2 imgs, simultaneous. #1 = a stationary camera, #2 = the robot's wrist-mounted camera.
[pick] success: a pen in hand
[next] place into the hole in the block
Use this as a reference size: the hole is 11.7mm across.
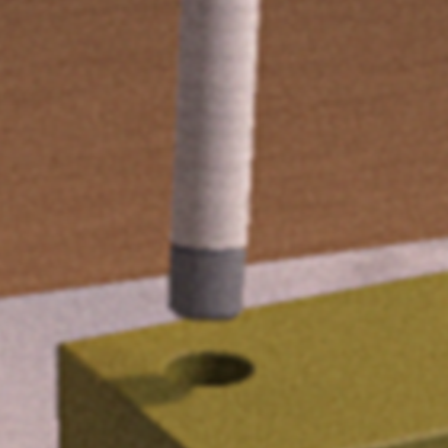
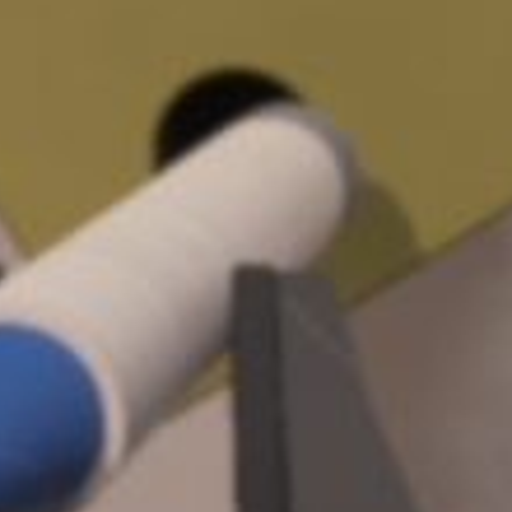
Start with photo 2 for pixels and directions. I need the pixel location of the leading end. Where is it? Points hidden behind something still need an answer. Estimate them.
[291, 175]

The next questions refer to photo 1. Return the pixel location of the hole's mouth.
[207, 368]

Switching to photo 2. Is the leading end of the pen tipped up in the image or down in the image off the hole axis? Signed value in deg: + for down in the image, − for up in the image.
1

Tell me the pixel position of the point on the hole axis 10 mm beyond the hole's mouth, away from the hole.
[239, 176]

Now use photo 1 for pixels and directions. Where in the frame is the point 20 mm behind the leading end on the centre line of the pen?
[211, 159]

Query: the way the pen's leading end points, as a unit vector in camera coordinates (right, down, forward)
[-0.05, 0.98, 0.20]

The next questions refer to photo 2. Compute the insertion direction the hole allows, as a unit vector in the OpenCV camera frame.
[0.00, -0.23, 0.97]

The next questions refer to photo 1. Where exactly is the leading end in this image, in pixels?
[204, 316]

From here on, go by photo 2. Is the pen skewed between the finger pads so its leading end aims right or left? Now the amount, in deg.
11 degrees right

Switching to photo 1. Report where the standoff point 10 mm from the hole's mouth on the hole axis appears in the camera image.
[208, 296]

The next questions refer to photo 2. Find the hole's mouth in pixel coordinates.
[236, 153]

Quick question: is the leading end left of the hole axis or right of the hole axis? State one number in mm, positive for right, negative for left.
3.5

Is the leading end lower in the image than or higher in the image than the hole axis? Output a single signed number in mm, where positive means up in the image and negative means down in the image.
-0.1

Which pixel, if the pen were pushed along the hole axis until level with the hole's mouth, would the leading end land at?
[286, 155]

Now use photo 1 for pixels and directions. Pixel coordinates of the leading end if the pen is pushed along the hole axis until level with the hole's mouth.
[204, 379]

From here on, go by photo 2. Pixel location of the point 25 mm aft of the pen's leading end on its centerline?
[224, 233]

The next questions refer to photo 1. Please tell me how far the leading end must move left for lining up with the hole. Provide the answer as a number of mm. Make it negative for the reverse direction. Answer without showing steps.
-0.5
